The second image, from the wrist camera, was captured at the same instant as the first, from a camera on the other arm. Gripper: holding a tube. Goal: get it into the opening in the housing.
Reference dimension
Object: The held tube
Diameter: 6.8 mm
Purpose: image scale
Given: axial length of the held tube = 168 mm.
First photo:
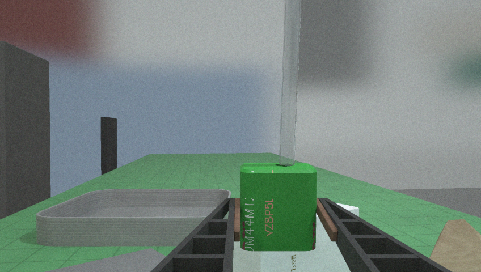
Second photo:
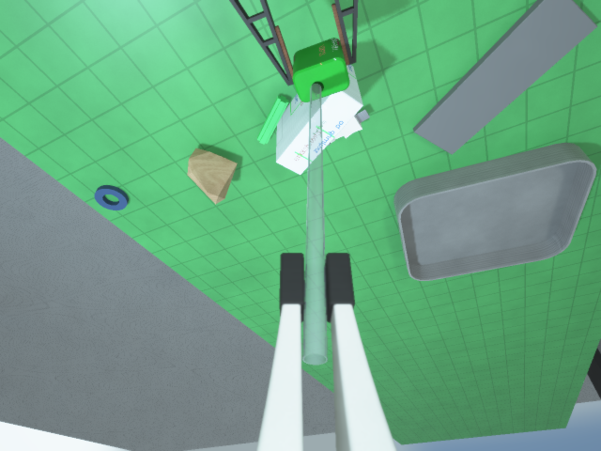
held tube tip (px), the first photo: (286, 164)
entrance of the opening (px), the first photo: (283, 165)
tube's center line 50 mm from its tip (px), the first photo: (291, 47)
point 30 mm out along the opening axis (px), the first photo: (284, 95)
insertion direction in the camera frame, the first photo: [0.00, 1.00, 0.09]
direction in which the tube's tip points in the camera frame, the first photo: [-0.02, 0.99, 0.10]
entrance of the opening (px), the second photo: (317, 87)
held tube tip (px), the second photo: (315, 89)
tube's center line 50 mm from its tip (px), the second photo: (315, 132)
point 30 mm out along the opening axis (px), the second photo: (319, 111)
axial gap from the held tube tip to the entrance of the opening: 0.3 mm
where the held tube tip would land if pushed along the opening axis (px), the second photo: (315, 88)
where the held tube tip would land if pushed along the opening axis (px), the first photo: (286, 164)

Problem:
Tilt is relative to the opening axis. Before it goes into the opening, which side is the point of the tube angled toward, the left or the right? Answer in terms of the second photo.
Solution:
It's angled toward the right.

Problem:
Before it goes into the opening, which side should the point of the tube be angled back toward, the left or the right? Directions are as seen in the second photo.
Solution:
It should be angled back toward the left.

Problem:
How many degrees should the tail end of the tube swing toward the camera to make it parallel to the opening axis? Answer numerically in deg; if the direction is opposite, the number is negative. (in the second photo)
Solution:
-1

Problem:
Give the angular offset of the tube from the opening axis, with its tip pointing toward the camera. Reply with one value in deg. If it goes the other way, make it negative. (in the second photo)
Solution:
-1

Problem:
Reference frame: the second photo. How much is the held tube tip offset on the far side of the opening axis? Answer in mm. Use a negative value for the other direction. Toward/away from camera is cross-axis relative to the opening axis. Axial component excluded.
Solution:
0.7
